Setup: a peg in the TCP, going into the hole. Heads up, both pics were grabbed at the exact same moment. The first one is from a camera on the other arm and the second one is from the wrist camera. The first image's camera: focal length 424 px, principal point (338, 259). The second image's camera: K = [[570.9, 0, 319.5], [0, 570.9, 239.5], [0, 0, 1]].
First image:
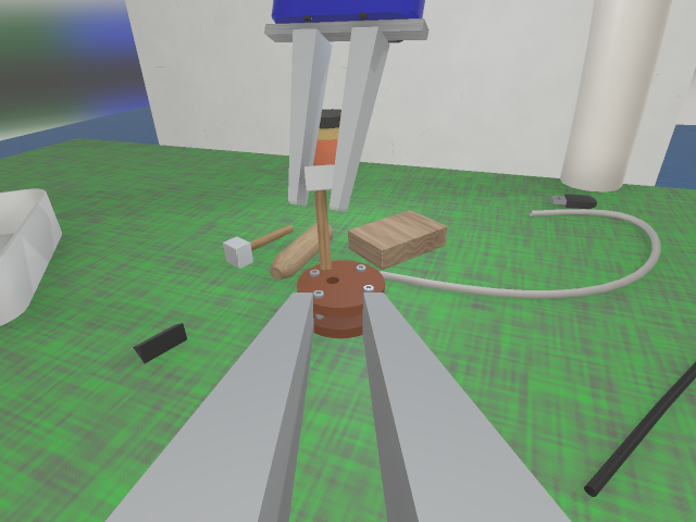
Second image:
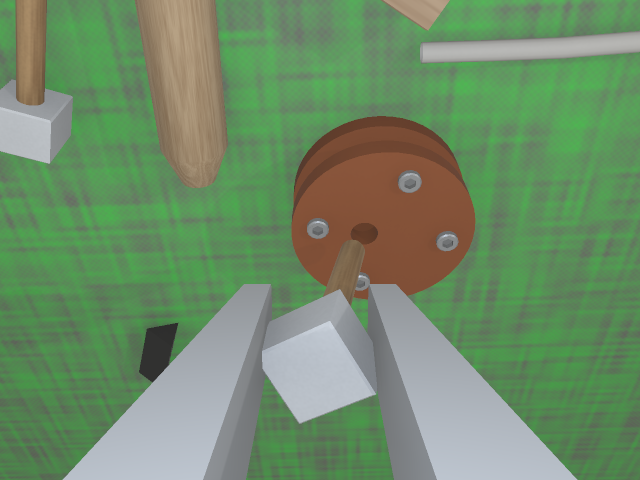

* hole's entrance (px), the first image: (332, 280)
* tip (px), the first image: (326, 269)
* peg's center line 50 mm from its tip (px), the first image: (319, 187)
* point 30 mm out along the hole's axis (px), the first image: (330, 237)
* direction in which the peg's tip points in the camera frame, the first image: [0.07, 0.98, 0.18]
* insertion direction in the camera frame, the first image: [0.03, 0.87, 0.49]
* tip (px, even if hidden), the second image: (352, 250)
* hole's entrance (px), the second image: (364, 233)
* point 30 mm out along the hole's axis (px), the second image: (371, 304)
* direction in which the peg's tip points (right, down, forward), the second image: [0.17, -0.36, 0.92]
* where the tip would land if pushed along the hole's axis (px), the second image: (351, 235)
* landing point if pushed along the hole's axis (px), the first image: (326, 279)
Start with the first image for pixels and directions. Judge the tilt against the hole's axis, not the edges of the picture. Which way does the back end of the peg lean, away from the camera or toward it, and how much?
Away from the camera, 19 degrees.
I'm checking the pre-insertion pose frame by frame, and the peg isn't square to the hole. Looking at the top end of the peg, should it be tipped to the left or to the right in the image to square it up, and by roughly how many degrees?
To the right, about 2°
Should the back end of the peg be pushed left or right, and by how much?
Right, 2°
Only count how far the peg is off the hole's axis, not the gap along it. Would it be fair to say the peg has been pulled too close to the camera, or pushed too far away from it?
pushed
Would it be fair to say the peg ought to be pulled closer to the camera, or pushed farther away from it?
pulled
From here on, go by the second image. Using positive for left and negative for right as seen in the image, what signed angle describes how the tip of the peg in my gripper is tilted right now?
-8°
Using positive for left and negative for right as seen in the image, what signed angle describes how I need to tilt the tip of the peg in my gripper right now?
8°
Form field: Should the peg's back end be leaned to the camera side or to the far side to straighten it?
The back end should be leaned 17° to the far side.
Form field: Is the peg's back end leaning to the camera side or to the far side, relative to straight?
The back end leans 17° to the camera side.
